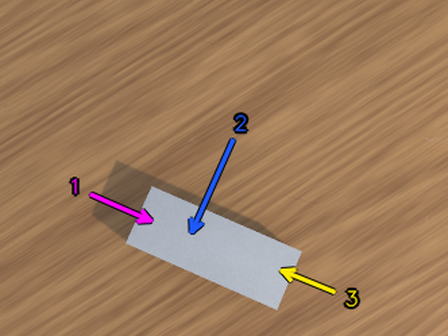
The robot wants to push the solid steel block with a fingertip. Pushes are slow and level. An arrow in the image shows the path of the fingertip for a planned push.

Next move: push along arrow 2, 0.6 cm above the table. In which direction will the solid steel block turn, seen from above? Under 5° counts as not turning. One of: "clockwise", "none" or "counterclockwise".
counterclockwise

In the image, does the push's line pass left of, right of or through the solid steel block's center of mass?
Left of it

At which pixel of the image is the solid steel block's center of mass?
(214, 248)

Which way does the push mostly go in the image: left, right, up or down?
down

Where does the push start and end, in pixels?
From (232, 140) to (192, 231)
